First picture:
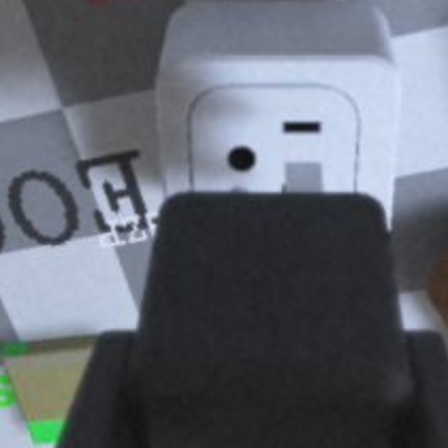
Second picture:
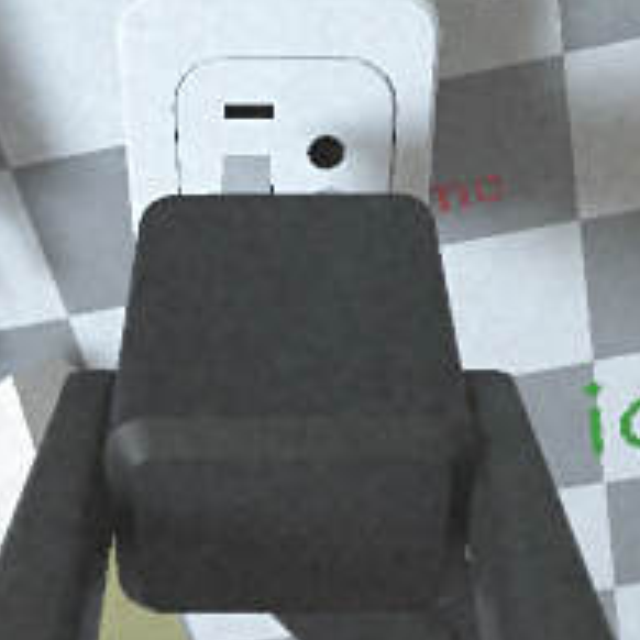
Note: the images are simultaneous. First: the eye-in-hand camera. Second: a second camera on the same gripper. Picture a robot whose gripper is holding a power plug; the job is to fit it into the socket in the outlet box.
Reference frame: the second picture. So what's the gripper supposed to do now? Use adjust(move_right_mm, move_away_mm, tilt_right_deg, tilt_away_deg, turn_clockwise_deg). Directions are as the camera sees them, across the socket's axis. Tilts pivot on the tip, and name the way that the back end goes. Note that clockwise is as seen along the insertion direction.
adjust(-0.1, 0.2, 0, 0, 0)
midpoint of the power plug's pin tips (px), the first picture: (272, 197)
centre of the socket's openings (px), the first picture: (273, 159)
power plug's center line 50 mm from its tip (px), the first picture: (270, 377)
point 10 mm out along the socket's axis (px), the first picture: (273, 185)
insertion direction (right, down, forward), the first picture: [0.00, -0.63, 0.78]
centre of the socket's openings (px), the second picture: (285, 152)
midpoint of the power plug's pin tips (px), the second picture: (286, 200)
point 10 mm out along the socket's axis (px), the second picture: (285, 186)
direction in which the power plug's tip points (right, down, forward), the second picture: [-0.01, -0.63, 0.78]
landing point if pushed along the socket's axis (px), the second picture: (285, 151)
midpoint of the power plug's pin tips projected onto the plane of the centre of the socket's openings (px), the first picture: (272, 159)
